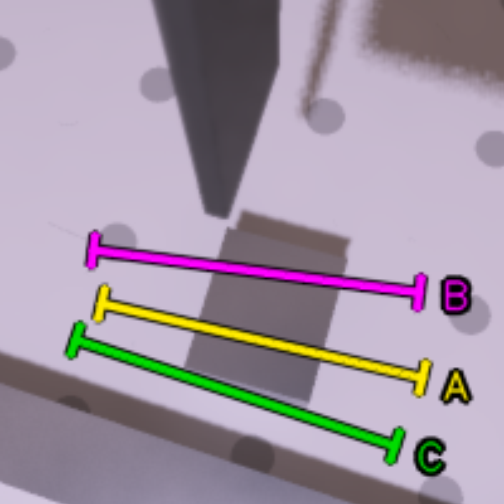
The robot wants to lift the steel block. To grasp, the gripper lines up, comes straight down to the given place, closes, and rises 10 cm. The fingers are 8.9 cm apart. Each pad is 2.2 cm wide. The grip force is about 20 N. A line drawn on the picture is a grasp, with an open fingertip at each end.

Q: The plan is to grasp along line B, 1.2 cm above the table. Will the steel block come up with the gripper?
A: Yes.
